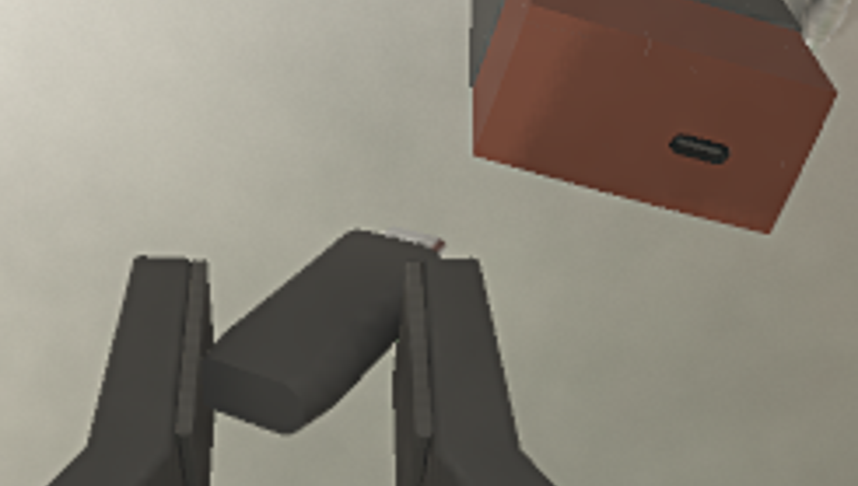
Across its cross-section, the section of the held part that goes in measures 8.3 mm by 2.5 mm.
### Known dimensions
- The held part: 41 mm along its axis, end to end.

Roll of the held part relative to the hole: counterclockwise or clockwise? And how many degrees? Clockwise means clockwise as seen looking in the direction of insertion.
16° counterclockwise

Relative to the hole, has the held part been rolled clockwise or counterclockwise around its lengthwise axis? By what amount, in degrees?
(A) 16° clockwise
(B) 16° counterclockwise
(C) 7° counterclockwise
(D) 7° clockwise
B

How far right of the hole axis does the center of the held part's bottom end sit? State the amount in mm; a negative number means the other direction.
-38.5

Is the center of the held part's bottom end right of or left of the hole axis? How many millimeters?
38.5 mm left

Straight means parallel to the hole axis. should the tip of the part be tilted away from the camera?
no

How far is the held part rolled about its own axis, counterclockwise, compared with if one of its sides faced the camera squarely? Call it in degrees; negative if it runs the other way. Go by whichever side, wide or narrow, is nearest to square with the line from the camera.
36

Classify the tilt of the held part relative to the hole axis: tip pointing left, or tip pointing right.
right

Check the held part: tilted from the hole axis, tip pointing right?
yes
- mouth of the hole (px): (700, 149)
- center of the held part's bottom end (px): (416, 239)
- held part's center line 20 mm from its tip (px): (344, 308)
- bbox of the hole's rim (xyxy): [669, 133, 730, 164]
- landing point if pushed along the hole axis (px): (423, 173)
